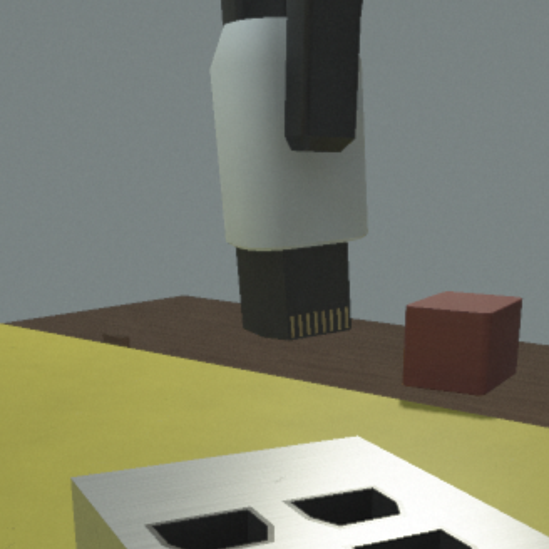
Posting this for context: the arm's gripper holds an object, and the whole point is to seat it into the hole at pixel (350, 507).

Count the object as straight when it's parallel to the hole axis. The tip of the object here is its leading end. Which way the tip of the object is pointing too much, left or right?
It points too much to the right.
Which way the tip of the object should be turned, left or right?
It should be turned to the left.
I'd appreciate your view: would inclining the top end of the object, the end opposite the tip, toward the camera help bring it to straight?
No
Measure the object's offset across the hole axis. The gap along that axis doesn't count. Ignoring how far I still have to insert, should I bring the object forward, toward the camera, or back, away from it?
I should bring it forward.
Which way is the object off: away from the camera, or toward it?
away
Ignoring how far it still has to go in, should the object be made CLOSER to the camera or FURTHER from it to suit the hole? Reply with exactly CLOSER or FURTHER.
CLOSER
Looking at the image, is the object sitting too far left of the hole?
Yes
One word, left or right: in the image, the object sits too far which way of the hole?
left
